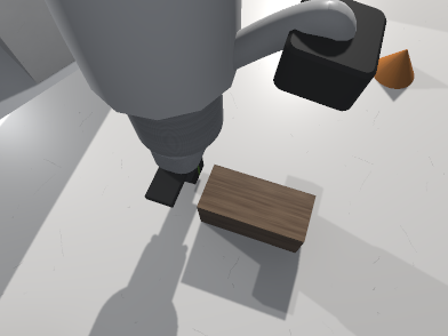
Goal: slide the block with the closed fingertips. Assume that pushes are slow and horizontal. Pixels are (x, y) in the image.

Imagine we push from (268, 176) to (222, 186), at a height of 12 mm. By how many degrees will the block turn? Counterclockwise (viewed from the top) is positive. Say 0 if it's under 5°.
18
